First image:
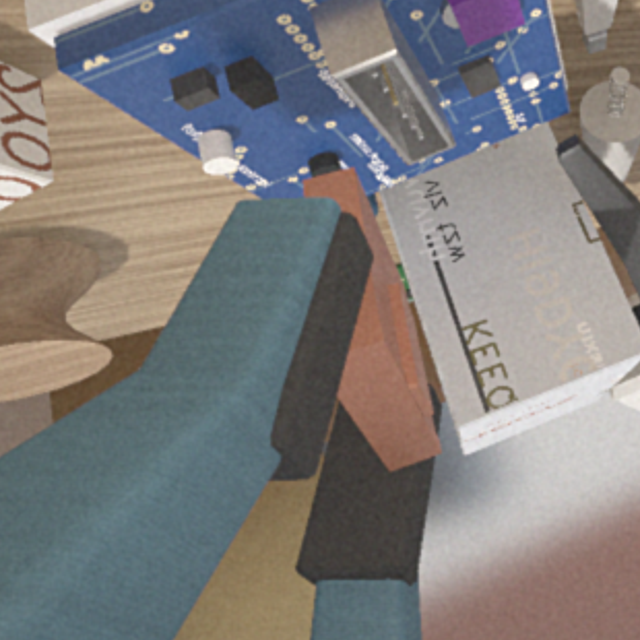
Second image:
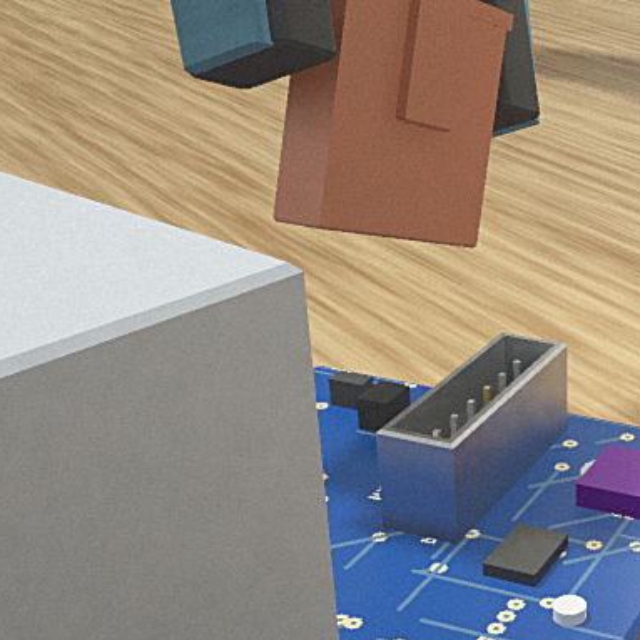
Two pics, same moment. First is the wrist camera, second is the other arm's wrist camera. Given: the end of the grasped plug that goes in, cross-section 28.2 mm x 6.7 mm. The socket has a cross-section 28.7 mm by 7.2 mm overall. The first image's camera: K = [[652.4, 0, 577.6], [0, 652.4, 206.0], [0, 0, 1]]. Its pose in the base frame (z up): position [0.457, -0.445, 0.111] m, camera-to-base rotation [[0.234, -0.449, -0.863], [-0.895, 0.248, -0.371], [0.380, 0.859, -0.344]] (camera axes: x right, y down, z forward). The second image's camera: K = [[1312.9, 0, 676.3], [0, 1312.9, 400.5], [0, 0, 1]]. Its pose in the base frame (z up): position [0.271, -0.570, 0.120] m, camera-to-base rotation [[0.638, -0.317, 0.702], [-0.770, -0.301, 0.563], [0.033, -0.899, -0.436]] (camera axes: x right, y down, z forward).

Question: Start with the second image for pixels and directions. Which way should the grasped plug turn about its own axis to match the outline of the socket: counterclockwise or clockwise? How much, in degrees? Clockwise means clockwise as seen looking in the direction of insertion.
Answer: 10° counterclockwise
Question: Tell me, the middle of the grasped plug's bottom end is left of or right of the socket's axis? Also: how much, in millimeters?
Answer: 10.4 mm left
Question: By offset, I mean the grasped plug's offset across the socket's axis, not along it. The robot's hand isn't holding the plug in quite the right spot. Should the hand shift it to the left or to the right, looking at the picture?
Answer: It should shift it to the right.
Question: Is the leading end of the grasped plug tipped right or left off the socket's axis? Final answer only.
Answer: left
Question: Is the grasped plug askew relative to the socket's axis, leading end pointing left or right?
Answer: left
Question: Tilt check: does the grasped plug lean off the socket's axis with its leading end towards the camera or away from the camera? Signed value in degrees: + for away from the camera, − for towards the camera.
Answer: -18
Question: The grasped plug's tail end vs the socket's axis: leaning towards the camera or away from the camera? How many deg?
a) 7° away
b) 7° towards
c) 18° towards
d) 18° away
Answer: d
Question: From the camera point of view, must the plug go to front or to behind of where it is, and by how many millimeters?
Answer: To front, 6.1 mm
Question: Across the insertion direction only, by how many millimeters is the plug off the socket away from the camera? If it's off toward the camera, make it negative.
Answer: +6.1 mm
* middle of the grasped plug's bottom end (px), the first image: [359, 239]
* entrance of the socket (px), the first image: [403, 117]
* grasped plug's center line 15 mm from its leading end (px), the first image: [372, 320]
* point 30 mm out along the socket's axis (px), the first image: [463, 287]
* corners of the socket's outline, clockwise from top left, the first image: [343, 79], [392, 59], [449, 146], [411, 162]
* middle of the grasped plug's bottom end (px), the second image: [381, 235]
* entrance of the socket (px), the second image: [478, 383]
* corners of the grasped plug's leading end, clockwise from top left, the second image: [272, 221], [434, 241], [476, 248], [318, 229]
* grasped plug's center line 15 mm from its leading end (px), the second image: [398, 107]
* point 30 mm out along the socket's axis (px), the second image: [469, 137]
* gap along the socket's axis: 16.8 mm
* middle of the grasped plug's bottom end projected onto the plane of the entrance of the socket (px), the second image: [390, 366]
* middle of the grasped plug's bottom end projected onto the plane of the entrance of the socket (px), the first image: [331, 146]
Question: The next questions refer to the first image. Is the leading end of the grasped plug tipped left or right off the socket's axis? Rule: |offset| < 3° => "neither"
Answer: right
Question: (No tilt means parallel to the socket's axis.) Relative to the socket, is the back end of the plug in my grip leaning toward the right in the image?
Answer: No
